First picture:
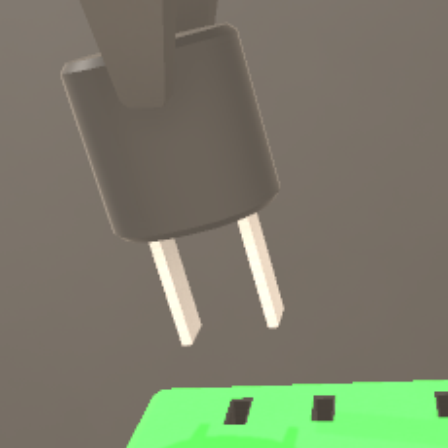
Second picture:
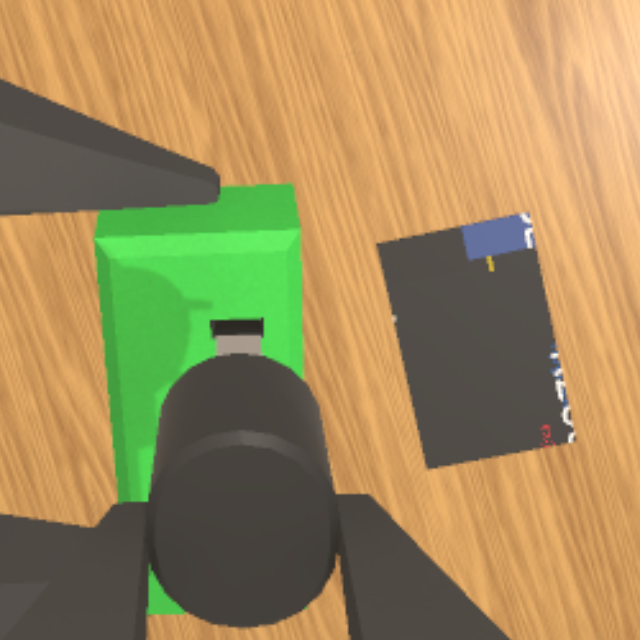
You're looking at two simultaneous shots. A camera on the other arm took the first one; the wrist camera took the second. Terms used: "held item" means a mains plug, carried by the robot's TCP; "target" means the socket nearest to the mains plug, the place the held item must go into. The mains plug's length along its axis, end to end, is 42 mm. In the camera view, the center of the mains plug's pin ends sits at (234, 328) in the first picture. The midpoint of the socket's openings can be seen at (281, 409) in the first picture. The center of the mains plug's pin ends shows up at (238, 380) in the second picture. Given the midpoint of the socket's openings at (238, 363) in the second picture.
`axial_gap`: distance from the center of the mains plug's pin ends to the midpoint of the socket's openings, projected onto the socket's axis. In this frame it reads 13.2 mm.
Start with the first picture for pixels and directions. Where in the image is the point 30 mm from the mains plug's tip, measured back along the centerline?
(174, 129)
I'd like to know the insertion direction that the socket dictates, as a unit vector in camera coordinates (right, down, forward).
[0.04, 0.96, 0.29]
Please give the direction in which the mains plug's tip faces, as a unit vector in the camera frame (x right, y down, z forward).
[0.23, 0.93, 0.29]
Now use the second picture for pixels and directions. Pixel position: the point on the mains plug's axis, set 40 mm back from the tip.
(242, 527)
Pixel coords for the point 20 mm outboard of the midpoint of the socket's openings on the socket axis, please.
(242, 443)
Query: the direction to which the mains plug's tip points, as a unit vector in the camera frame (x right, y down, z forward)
[0.02, -0.19, 0.98]
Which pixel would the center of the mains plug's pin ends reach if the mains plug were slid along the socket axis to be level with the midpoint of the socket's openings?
(236, 331)
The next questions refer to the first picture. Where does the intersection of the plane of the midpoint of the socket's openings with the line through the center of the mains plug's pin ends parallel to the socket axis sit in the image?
(241, 411)
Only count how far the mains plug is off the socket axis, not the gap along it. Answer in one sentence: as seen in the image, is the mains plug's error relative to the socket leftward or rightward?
Its error is leftward.
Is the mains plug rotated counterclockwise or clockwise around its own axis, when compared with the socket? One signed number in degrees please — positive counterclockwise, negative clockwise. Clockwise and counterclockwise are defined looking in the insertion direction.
-2
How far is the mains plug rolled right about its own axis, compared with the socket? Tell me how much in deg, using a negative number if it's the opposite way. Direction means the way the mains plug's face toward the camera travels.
-2
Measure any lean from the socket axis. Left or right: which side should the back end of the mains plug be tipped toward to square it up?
Right
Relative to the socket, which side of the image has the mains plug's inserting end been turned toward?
Right
